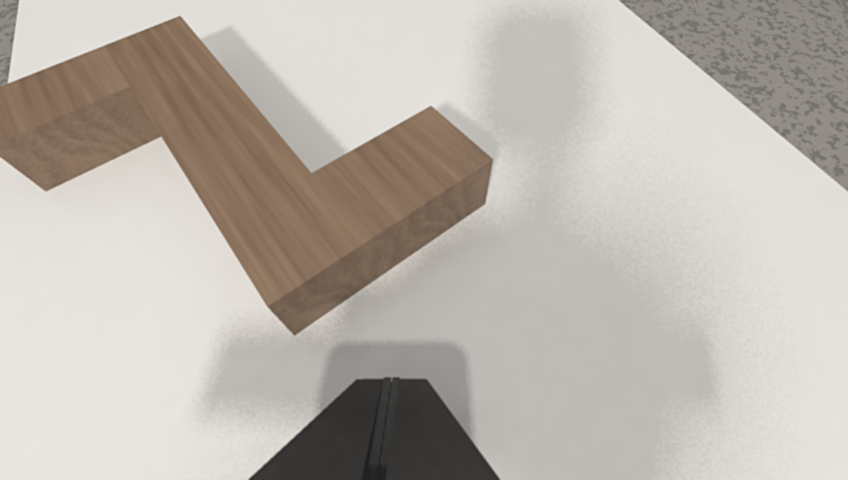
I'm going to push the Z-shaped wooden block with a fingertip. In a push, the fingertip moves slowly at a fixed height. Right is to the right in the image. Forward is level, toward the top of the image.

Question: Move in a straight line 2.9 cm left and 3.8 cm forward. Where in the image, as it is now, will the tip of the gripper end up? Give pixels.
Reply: (296, 248)

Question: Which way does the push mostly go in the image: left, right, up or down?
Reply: up

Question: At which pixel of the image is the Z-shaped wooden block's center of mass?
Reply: (228, 150)

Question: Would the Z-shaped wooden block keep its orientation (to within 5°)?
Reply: Yes

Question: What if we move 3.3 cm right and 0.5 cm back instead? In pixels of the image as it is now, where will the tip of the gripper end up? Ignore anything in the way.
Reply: (532, 407)
